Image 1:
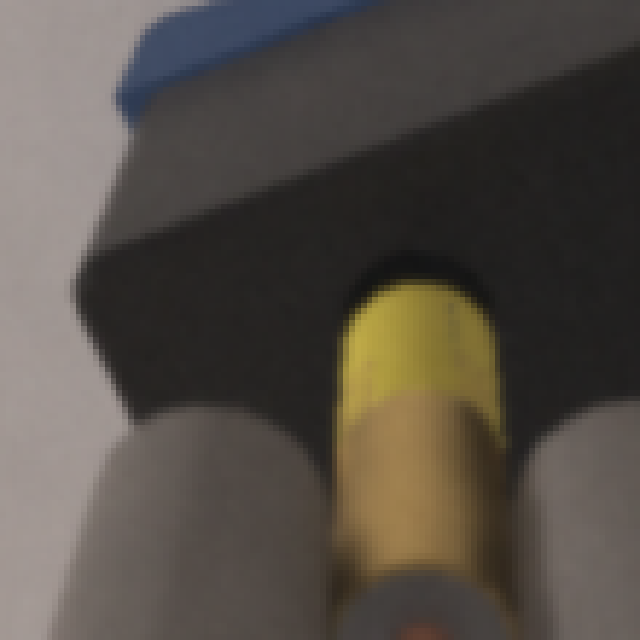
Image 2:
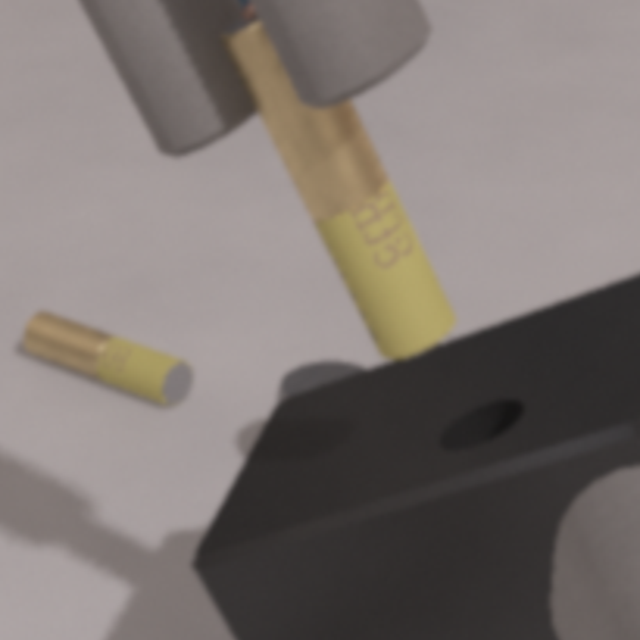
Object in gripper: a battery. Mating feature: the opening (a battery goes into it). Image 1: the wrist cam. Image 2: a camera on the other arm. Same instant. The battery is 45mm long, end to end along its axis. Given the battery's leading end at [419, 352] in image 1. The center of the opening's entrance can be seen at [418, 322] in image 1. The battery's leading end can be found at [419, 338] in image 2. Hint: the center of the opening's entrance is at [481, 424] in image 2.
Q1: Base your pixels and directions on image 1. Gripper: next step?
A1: Shift the battery 3.4 mm farther from the camera. Then guide it straight in.
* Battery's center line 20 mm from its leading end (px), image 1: [420, 467]
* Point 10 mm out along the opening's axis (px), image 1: [419, 370]
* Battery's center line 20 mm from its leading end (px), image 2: [349, 197]
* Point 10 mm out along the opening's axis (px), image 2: [449, 359]
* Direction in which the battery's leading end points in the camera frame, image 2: [0.46, 0.81, 0.36]
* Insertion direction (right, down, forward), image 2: [0.46, 0.81, 0.36]
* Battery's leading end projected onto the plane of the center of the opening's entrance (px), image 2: [468, 439]
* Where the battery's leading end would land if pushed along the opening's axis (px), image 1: [418, 281]
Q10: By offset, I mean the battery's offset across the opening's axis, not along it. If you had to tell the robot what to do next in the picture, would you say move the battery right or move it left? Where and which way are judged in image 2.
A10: I'd say move it right.
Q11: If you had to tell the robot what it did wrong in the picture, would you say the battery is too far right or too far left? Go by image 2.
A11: I'd say it's too far left.
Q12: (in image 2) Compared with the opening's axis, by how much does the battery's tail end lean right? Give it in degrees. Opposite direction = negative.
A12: 0
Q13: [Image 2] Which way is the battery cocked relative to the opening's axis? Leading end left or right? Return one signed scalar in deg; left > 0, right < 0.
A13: 0
